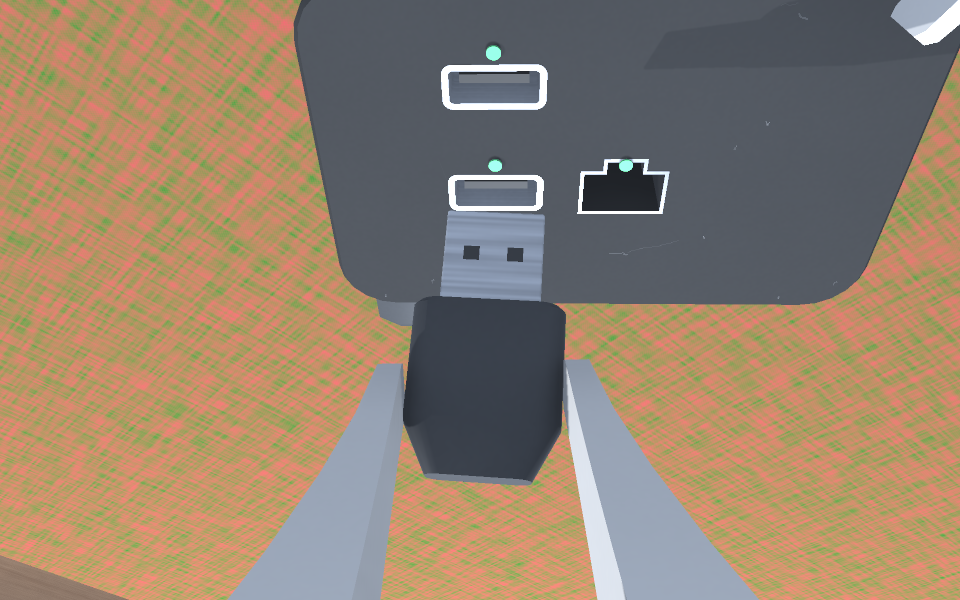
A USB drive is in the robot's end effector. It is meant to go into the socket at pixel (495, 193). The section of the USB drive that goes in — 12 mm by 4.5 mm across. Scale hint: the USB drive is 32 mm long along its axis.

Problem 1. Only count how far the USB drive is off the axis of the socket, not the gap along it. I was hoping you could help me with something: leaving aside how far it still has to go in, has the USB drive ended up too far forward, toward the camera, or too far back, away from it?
forward
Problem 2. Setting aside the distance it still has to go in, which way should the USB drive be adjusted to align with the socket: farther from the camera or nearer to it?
Farther
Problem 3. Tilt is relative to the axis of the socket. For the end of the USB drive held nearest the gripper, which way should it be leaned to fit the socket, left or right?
right
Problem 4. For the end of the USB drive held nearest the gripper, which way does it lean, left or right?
left
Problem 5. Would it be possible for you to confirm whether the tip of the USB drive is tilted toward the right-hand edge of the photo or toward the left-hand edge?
It is tilted toward the right-hand edge.
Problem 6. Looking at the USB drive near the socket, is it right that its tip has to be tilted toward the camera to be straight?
No
